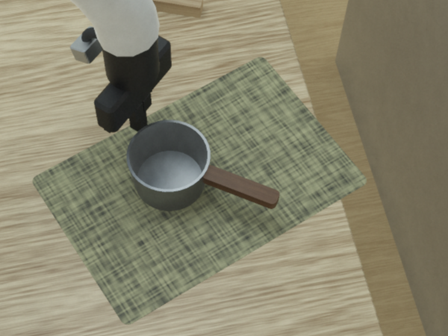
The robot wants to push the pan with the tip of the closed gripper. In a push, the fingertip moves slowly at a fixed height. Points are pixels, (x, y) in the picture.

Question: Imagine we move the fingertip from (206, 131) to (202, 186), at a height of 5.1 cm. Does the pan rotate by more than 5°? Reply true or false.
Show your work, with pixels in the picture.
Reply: In the picture, it goes mostly down.
The center of mass is at (173, 171). Projected to the push's height, it's at (173, 162).
The push's line passes right of the center of mass.
Pushing down, right of the center of mass, turns it clockwise.
Answer: true
